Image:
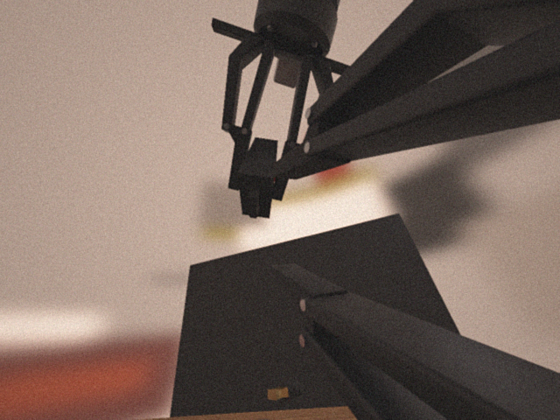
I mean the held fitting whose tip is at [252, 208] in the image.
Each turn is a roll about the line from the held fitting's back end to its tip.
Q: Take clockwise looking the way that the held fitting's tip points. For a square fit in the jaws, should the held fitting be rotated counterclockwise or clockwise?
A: Counterclockwise

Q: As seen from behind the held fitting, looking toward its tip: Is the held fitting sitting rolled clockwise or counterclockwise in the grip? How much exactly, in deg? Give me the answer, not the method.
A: Clockwise, 10 deg
